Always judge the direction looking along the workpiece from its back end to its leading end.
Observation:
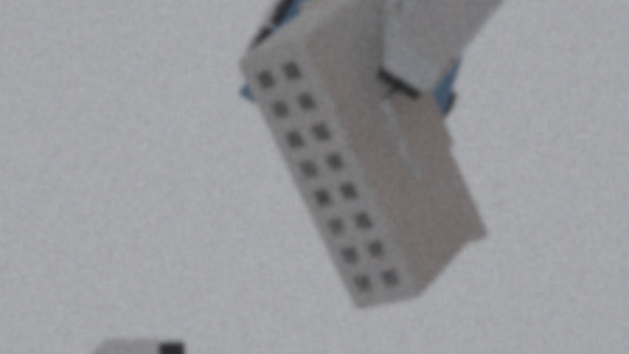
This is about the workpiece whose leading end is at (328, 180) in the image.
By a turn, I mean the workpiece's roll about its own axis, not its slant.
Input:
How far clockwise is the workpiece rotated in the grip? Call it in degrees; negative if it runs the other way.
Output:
-29.3
